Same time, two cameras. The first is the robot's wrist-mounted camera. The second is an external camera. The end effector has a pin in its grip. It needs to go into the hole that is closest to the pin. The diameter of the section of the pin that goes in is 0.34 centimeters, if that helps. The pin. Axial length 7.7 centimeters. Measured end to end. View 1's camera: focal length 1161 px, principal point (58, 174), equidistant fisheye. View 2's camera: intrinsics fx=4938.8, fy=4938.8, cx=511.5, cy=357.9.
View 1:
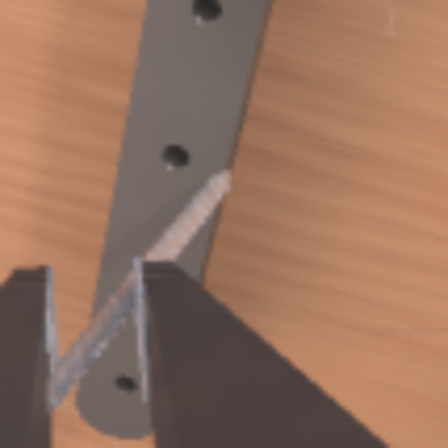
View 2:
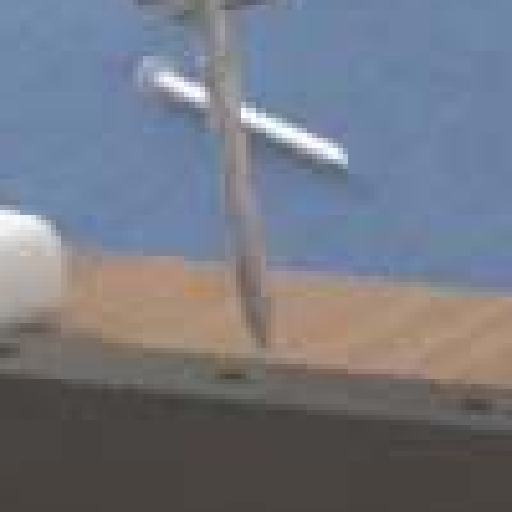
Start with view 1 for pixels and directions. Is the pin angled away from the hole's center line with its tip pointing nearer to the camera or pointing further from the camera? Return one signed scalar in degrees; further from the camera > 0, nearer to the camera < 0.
5

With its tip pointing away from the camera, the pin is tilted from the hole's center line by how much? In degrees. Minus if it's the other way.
5

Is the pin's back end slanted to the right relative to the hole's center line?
no
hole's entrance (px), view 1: (175, 157)
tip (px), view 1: (229, 170)
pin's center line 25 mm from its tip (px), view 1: (171, 243)
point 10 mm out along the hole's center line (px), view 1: (162, 192)
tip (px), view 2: (264, 353)
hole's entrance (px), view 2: (236, 377)
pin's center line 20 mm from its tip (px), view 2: (236, 182)
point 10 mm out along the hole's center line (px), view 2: (237, 286)
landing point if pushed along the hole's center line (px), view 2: (264, 358)
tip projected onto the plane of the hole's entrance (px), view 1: (230, 168)

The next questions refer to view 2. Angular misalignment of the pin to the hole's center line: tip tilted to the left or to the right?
right

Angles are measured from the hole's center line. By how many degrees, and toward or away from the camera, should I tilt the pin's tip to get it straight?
8 degrees, toward the camera.

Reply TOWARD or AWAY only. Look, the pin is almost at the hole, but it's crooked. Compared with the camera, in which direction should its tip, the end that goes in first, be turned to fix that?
TOWARD
